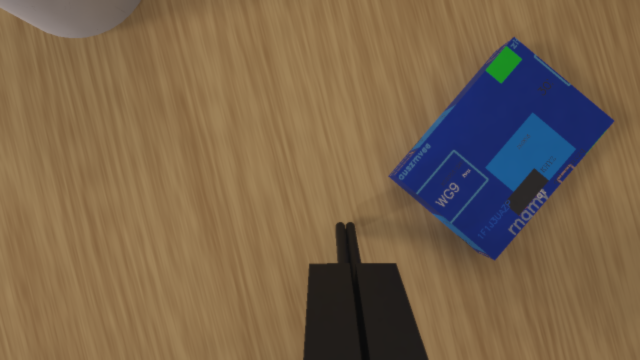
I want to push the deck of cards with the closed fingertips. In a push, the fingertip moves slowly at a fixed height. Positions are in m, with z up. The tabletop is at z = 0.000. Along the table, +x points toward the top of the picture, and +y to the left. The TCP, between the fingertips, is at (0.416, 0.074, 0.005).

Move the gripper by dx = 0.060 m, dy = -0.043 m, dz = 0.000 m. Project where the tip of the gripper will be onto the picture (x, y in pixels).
(432, 105)

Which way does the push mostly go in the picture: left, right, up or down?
up

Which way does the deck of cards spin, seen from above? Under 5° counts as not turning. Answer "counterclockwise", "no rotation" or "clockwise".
clockwise

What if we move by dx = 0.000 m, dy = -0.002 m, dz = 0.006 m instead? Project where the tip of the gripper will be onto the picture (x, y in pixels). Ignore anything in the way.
(350, 230)

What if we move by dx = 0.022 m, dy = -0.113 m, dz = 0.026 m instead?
(627, 183)

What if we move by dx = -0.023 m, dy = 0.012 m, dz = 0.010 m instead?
(320, 281)
